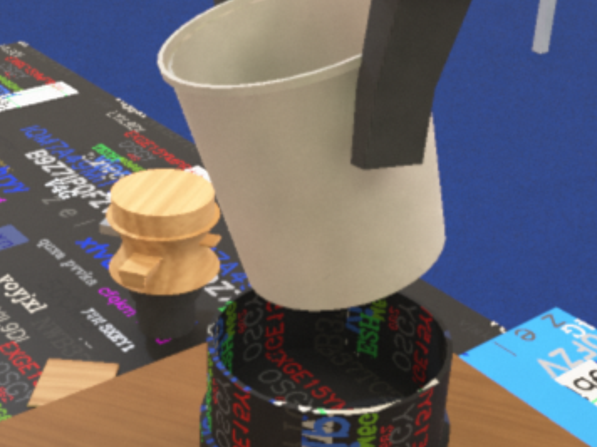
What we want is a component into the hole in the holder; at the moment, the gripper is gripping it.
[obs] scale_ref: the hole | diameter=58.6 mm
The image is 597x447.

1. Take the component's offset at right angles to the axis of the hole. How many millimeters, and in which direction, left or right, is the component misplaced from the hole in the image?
2.1 mm, right
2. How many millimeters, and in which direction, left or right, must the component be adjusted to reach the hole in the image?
2.1 mm, left
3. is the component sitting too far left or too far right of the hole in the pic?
too far right
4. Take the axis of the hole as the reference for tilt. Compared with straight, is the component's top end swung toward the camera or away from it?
The top end is swung toward the camera.
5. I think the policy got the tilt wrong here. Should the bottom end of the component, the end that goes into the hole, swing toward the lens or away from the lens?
toward
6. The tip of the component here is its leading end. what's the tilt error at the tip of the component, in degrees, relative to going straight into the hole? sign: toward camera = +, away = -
-3°
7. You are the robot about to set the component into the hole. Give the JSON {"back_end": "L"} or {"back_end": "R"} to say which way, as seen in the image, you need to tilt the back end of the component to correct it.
{"back_end": "R"}
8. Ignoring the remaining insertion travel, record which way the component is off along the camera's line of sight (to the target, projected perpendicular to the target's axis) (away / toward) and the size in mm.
Away, 8.6 mm
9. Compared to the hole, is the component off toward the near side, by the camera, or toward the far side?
Toward the far side, 8.6 mm.
